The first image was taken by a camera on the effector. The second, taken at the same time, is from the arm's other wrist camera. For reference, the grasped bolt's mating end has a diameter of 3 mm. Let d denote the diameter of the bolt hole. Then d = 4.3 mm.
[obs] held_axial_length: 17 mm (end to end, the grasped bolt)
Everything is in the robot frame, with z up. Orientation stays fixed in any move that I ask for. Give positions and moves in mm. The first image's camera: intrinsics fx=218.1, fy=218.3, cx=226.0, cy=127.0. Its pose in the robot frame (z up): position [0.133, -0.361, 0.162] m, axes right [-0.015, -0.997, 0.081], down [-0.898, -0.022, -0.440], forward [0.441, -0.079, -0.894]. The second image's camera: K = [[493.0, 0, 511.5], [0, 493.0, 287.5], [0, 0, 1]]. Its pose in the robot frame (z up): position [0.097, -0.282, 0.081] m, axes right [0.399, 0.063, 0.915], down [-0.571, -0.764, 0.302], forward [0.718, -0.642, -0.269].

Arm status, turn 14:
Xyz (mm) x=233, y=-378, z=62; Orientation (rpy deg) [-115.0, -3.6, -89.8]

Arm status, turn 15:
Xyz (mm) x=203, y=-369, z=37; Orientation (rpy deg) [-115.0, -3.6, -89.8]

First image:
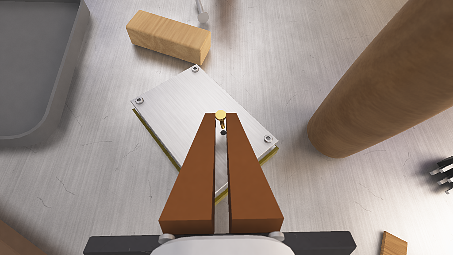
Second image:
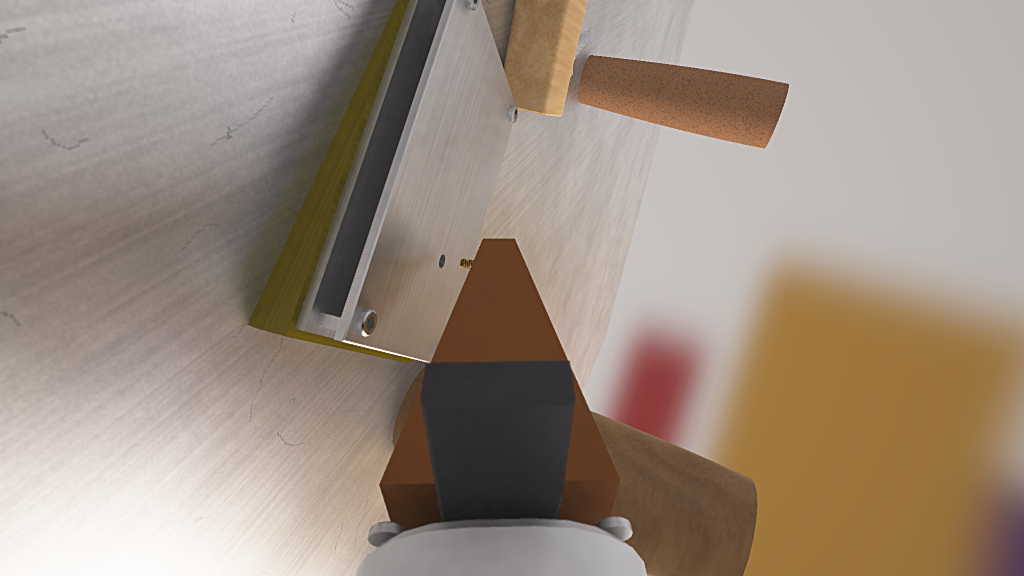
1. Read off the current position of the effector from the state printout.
x=203, y=-369, z=37
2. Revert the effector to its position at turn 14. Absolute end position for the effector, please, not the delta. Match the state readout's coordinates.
x=233, y=-378, z=62
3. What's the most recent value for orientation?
[-115.0, -3.6, -89.8]
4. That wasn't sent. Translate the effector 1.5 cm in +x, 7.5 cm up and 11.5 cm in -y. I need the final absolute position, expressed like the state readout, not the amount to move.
x=218, y=-484, z=112
